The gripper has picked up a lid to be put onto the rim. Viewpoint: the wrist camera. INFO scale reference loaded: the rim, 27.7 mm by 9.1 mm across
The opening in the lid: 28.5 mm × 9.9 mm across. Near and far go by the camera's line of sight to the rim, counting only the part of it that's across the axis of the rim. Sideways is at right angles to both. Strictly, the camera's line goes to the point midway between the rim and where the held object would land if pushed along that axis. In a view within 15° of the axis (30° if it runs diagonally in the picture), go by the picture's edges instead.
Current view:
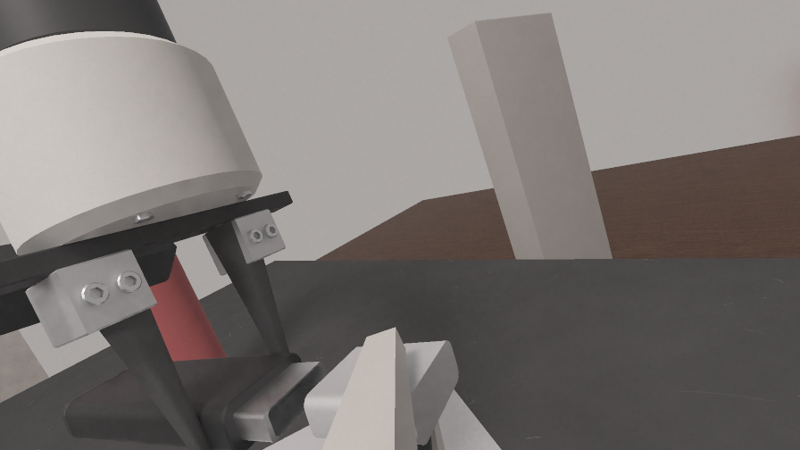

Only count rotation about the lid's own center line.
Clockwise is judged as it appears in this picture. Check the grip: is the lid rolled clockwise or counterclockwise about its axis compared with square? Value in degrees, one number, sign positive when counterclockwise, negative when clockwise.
-13
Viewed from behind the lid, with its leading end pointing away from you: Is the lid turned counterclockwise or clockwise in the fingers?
Clockwise
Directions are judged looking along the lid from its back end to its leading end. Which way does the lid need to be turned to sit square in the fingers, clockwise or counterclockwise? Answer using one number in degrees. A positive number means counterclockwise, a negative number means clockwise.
+13
